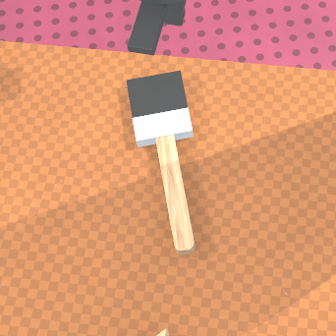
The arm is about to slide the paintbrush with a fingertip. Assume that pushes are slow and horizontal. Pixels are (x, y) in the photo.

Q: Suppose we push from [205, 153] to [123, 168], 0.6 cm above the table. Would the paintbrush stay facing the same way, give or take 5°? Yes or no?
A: No

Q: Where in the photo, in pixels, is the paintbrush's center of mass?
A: [165, 139]
